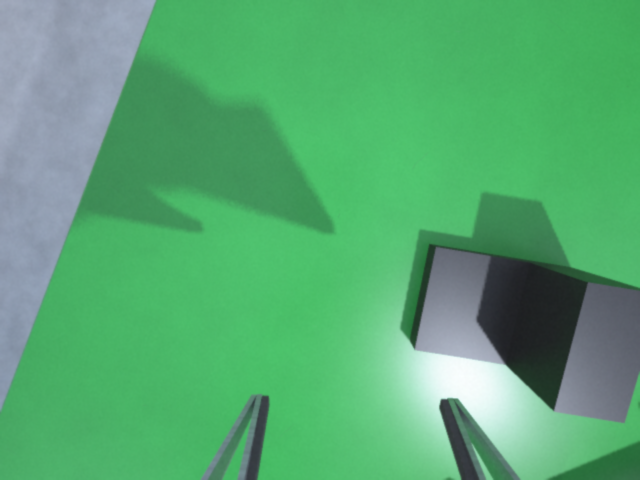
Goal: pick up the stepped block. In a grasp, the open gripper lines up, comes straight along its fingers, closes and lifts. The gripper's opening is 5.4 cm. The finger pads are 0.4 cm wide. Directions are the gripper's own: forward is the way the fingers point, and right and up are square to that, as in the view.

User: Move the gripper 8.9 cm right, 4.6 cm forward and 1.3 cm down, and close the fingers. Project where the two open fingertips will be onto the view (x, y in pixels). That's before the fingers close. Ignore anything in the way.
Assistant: [486, 336] and [609, 338]

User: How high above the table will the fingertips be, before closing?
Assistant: 2.9 cm

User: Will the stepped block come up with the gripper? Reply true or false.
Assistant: true

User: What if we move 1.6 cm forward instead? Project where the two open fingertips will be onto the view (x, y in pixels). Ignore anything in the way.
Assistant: [274, 361] and [426, 364]

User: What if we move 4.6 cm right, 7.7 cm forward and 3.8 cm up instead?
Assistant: [388, 202] and [507, 203]

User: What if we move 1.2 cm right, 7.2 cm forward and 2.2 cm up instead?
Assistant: [313, 235] and [430, 237]

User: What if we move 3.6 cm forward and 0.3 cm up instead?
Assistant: [281, 317] and [415, 320]

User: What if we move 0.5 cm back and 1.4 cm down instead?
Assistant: [269, 442] and [436, 445]

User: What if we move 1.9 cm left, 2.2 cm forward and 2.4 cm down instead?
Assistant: [233, 394] and [367, 397]

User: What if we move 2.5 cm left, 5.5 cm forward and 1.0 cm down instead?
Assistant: [234, 312] and [350, 314]
